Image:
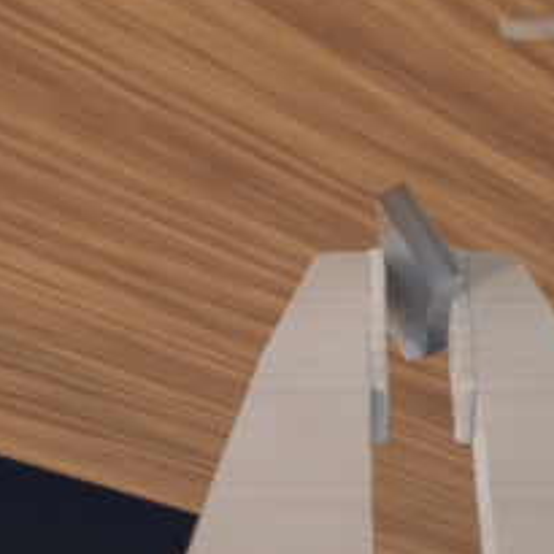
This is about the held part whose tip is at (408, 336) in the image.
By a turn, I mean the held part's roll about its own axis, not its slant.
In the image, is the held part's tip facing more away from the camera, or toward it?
away
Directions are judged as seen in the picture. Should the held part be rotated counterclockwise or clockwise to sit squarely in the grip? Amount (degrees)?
30° clockwise
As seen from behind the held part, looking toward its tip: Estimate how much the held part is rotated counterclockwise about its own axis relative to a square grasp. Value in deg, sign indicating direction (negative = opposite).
30
